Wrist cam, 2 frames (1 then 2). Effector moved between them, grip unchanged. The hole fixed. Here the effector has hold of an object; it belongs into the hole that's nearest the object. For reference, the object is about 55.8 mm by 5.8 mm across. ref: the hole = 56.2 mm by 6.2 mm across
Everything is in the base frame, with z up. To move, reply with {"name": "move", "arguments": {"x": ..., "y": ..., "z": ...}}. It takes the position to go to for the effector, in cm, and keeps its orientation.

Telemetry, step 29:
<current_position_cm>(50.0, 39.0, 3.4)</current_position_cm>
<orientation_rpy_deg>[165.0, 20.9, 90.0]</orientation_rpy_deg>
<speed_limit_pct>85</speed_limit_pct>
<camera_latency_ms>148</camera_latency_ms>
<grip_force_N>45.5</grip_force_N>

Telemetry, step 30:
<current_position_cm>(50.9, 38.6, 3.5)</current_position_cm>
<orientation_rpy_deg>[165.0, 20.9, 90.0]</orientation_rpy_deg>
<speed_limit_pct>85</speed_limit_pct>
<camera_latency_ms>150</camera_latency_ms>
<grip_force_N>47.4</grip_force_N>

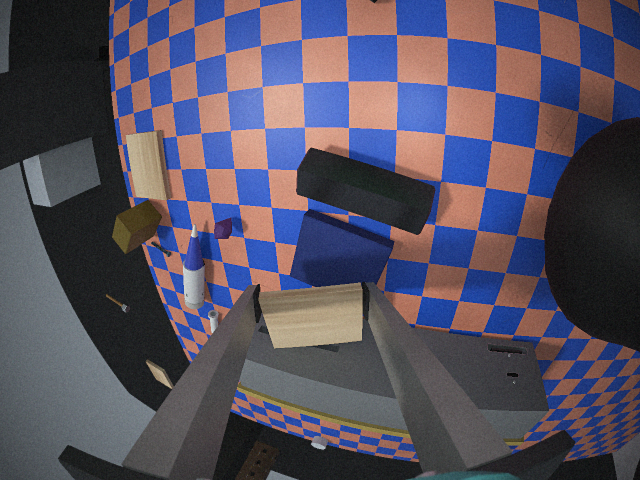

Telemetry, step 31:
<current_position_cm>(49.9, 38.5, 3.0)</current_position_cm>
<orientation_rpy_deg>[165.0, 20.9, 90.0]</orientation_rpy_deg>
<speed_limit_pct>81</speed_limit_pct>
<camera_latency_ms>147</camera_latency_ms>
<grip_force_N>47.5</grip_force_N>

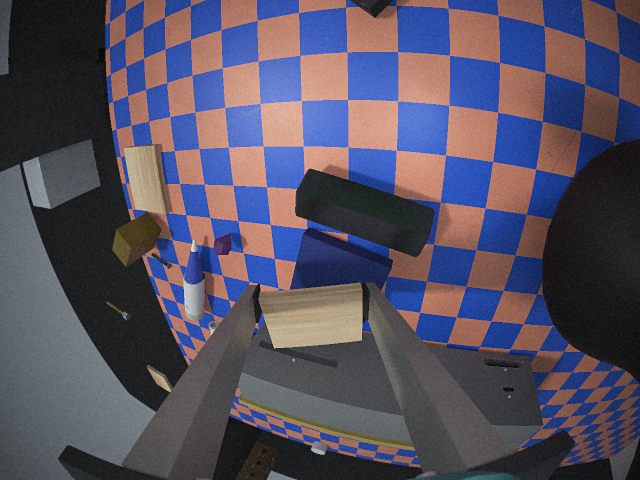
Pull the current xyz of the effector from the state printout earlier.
(49.9, 38.5, 3.0)
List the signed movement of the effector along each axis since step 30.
(-1.0, -0.1, -0.5)
